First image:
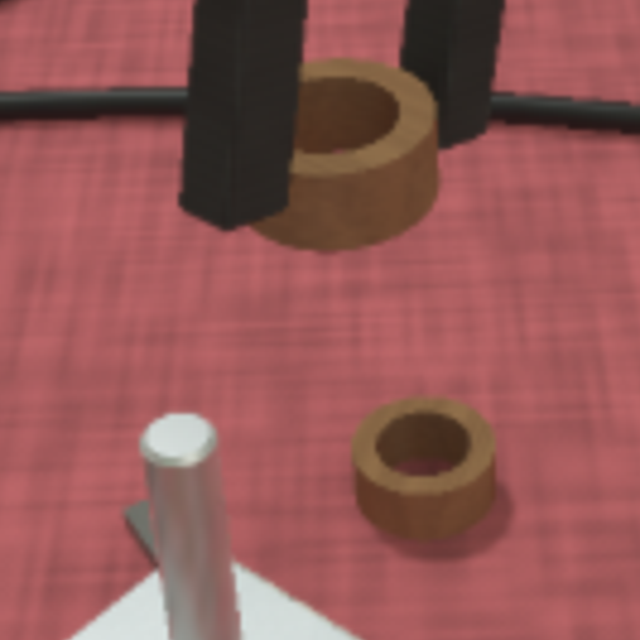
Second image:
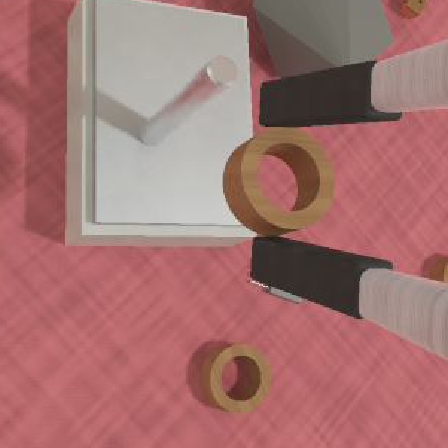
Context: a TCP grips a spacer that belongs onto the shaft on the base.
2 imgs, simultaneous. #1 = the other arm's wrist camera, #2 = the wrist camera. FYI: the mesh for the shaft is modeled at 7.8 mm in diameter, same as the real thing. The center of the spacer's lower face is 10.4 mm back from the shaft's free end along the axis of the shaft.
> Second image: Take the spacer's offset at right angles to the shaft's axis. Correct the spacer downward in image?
No

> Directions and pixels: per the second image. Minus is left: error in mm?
7 mm

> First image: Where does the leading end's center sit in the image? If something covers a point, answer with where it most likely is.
(337, 191)

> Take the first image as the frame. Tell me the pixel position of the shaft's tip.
(177, 434)

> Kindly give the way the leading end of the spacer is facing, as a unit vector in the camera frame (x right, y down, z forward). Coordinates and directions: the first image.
[0.06, 0.81, 0.59]

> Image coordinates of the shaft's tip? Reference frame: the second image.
(223, 70)

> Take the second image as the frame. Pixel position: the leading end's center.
(268, 186)

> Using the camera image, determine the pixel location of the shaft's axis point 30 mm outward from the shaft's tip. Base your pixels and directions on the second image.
(281, 18)

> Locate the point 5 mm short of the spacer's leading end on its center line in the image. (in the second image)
(278, 181)

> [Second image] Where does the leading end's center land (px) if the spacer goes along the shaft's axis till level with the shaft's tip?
(248, 195)

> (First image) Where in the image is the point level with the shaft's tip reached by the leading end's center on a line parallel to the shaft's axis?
(342, 268)

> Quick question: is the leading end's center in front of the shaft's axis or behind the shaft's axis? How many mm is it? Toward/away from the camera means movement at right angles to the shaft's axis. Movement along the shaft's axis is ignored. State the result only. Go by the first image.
Behind, 24 mm

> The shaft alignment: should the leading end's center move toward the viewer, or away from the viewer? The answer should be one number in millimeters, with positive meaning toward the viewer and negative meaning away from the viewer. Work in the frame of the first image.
24
